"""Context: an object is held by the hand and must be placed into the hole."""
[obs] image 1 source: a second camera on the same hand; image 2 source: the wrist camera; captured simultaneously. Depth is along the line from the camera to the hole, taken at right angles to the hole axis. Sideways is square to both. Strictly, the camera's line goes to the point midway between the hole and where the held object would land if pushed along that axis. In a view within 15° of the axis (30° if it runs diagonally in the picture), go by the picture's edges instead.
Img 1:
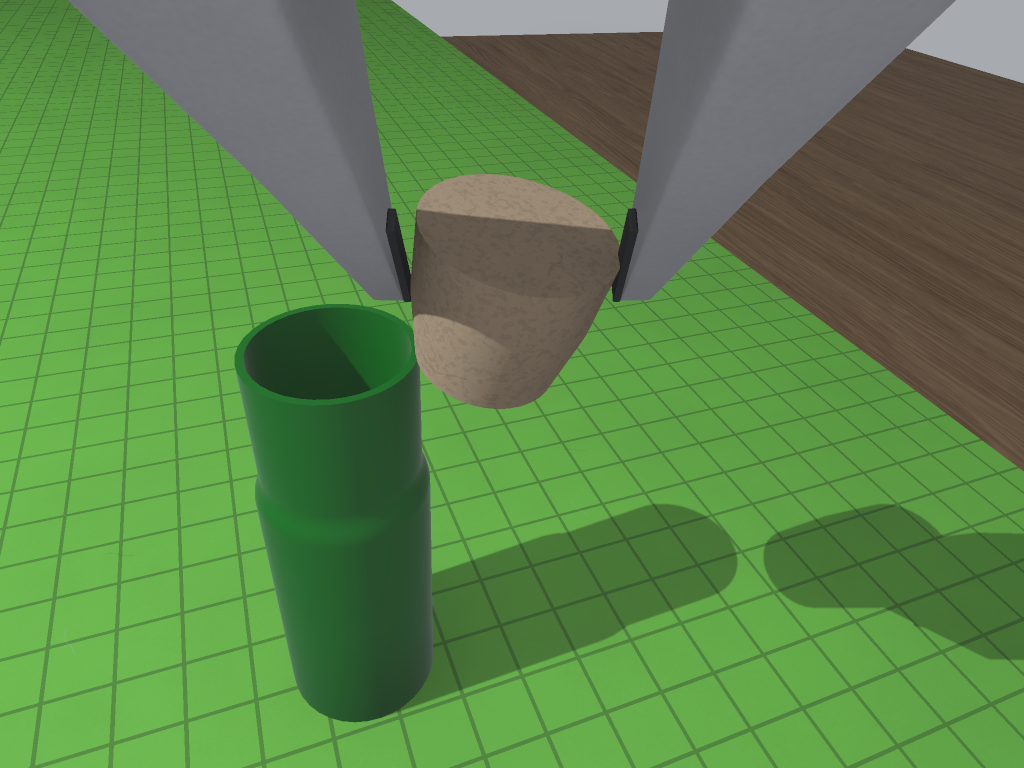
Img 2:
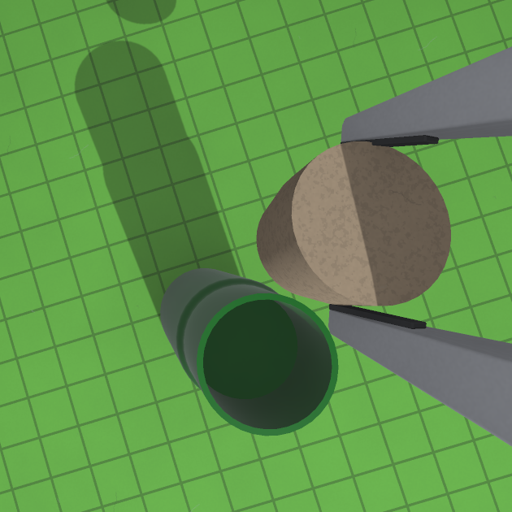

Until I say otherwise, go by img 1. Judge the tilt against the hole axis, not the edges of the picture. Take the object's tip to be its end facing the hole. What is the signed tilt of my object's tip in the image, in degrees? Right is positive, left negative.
-9°
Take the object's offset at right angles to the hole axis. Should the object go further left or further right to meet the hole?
left
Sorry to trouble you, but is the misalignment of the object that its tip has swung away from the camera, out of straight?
Yes
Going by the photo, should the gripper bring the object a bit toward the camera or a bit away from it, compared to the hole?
A bit away from the camera, 11 mm.
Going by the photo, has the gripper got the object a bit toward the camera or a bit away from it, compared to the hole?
A bit toward the camera, 11 mm.
